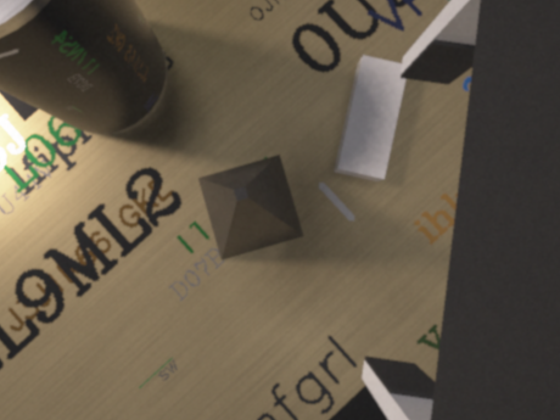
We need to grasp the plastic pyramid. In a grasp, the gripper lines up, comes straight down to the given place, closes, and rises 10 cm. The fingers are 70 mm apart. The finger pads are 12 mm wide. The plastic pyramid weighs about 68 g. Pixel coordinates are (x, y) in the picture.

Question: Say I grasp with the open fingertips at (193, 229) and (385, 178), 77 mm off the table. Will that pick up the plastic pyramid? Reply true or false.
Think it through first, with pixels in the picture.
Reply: Way in: clear.
The fingers overlap it by 27 mm from their tips.
Width at the pads: 15 mm
Once gripped, the pads press on it about 10° from head-on.
Weight: about 68 g
Center of mass: (249, 204), 3 mm horizontally from the middle of where it's gripped
The pads can hold that.
Answer: true
